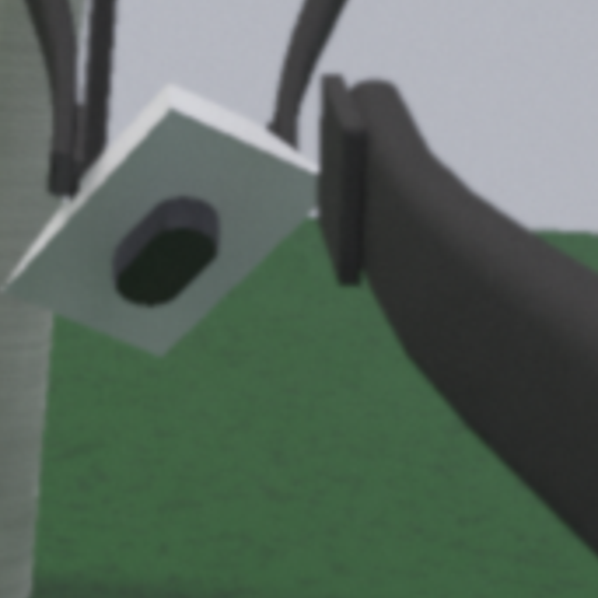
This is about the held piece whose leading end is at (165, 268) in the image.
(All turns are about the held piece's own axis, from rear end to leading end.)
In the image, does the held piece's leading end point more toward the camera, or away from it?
Toward
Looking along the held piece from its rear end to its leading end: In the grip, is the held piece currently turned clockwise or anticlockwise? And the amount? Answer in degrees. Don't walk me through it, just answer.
Anticlockwise, 27 deg
